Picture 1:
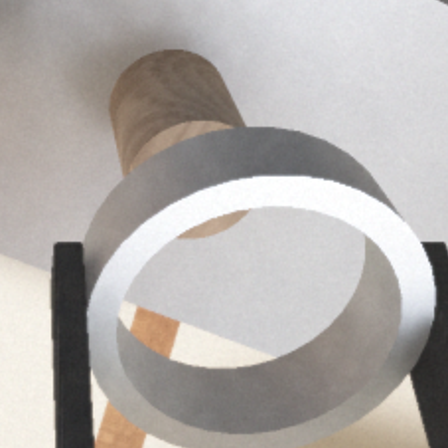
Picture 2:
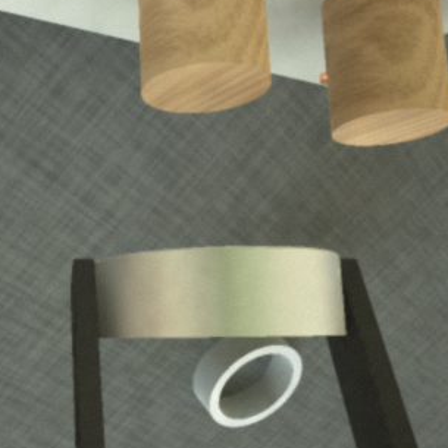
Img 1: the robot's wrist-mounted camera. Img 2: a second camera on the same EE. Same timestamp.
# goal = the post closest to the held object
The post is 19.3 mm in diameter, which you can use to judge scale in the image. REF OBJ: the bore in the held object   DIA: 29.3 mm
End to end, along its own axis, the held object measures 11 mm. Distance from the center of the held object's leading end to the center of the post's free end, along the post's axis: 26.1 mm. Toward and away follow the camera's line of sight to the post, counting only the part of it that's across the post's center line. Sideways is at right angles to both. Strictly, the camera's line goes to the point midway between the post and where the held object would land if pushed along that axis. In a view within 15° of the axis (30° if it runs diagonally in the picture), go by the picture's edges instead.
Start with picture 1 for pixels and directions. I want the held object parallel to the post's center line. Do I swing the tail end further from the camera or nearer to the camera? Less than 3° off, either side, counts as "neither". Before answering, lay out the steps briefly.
If it were straight, the held object would be seen about 38° from end-on
It's seen about 36° from end-on
Its tail end leans 38 - 36 = 2° nearer to the camera, so its leading end points further from the camera
Answer: neither
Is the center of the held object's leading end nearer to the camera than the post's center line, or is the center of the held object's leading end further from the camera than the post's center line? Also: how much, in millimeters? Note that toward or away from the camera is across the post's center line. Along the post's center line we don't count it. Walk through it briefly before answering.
Picture 1: leading end at (234, 268), post at (195, 182)
Picture 2: leading end at (209, 261), post at (204, 89)
Let g be the gap along the axis, d the offset away from picture 1's camera, and s the offset to the right in picture 1
s ≈ 1.0 mm
In picture 1 it looks 10.8 mm out along the axis: 0.53 g + 0.84 d - 0.01 s = 10.8
In picture 2 it looks 25.6 mm out along the axis: 0.92 g - 0.38 d + 0.05 s = 25.6
Solving: g = 26.2 mm, d = -3.7 mm
Answer: nearer, 3.7 mm
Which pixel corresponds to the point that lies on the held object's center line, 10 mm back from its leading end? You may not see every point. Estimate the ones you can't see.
(254, 321)
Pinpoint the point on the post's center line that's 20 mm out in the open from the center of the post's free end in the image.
(224, 264)
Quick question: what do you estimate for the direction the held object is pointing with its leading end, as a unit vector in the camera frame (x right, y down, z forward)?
[0.01, -0.50, 0.87]
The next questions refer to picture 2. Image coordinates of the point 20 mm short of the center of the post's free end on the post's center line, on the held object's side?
(211, 216)
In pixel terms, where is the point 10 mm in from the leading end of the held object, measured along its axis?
(213, 327)
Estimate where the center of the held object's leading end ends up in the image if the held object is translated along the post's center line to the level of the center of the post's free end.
(201, 99)
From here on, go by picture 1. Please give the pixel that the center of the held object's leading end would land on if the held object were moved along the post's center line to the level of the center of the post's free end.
(194, 157)
